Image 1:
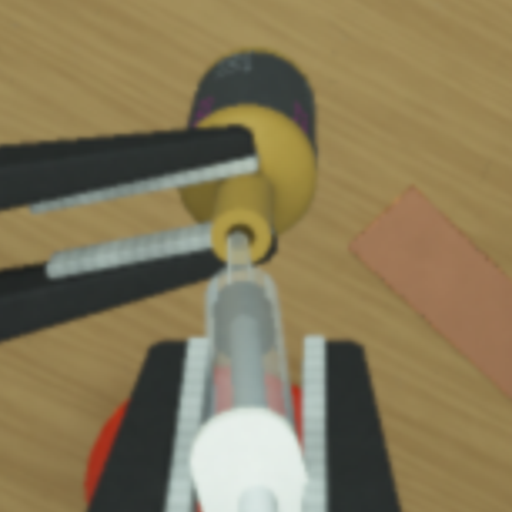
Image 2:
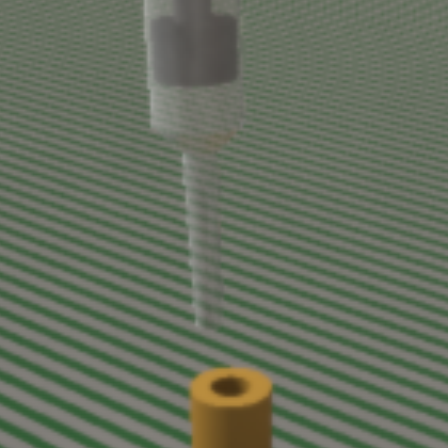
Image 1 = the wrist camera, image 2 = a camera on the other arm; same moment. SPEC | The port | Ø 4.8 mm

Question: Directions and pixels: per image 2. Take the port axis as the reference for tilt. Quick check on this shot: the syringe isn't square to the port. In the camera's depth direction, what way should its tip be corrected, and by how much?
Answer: Away from the camera, 4°

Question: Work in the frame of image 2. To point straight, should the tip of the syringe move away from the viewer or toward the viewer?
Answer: away

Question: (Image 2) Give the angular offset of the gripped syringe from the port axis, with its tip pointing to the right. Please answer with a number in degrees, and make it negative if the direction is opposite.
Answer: 1

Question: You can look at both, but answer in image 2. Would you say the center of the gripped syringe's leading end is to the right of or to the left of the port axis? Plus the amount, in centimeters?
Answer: Left, 0.23 cm

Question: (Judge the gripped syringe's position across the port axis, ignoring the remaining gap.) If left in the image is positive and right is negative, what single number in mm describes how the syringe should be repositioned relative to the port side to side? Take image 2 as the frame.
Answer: -2.3 mm

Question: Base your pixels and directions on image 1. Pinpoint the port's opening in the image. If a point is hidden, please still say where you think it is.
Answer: (240, 237)

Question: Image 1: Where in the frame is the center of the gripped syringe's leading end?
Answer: (237, 242)

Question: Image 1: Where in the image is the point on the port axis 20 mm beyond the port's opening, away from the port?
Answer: (235, 288)

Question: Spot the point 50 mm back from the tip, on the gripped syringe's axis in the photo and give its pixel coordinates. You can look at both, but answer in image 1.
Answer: (248, 379)

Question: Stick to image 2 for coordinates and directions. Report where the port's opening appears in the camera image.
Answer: (230, 386)

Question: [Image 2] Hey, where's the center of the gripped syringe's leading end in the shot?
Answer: (209, 324)

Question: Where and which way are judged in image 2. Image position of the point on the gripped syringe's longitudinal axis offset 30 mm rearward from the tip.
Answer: (195, 62)

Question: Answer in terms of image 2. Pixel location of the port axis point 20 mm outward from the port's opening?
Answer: (227, 227)

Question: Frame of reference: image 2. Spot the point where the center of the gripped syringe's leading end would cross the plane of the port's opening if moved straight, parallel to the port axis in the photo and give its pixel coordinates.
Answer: (211, 384)

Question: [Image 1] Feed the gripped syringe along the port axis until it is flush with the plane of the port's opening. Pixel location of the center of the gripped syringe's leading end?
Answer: (239, 223)

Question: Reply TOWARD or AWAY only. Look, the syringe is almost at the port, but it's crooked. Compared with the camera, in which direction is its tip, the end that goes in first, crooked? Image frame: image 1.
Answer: AWAY

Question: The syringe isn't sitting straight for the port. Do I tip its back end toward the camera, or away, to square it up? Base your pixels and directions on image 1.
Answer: Away

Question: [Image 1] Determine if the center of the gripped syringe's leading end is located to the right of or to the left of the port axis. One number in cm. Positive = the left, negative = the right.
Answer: 0.04

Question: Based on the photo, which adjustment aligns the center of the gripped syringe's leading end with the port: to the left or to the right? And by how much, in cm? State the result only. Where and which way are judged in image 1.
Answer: Right, 0.04 cm
